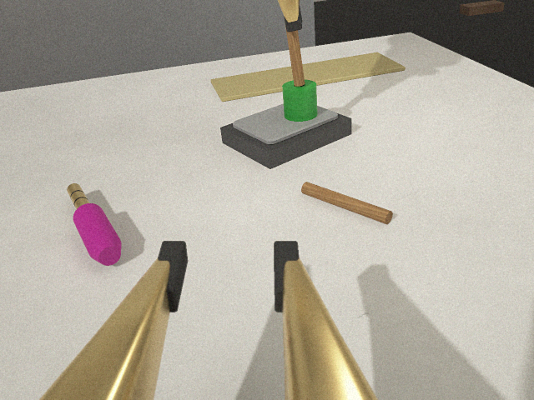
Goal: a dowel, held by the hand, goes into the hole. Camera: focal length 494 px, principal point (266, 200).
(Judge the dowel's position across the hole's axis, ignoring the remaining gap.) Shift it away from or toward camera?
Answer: Away
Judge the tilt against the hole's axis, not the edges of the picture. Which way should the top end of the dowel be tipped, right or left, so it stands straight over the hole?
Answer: It should be tipped right.
